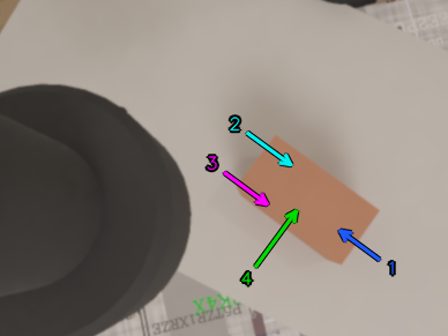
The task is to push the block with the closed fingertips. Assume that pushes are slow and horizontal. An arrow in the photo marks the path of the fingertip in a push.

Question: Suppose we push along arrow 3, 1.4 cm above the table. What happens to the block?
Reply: It slides, and turns counterclockwise by about 25° (seen from above).
